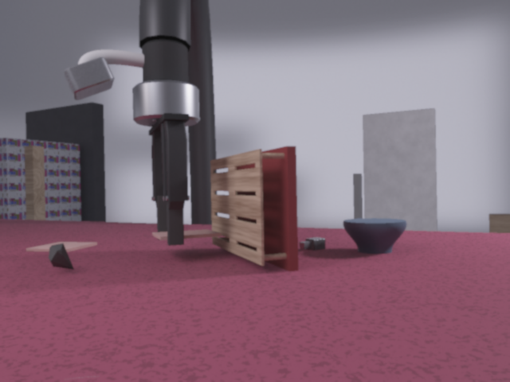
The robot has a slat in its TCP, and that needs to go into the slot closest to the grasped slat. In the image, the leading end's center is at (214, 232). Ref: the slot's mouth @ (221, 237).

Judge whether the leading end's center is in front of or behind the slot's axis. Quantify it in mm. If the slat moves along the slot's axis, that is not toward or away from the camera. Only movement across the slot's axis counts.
Can't tell exactly from this view: somewhere between 11 mm in front and 5 mm behind. A closer look or another angle would help.
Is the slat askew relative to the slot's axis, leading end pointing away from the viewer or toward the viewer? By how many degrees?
0°
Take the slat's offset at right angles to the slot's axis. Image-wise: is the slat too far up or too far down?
Too far up
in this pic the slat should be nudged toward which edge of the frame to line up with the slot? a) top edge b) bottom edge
b
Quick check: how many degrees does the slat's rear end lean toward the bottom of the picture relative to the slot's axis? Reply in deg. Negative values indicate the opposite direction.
0
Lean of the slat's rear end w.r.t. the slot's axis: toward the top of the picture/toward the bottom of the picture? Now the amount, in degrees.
0°
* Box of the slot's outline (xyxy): [214, 233, 229, 242]
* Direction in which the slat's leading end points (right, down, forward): [0.93, -0.02, 0.36]
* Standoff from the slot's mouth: 8 mm
